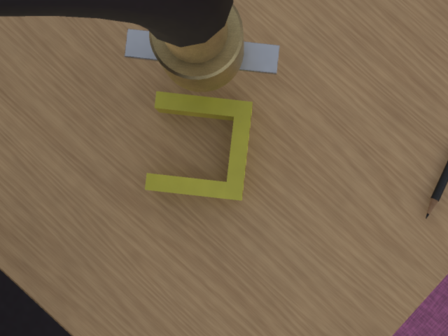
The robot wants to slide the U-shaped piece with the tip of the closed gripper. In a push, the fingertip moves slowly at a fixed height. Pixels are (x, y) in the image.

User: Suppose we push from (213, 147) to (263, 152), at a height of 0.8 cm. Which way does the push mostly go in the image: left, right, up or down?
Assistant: right

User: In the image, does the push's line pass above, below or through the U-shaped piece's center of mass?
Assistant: Through it

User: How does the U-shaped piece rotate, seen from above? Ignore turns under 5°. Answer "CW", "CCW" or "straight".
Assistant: straight
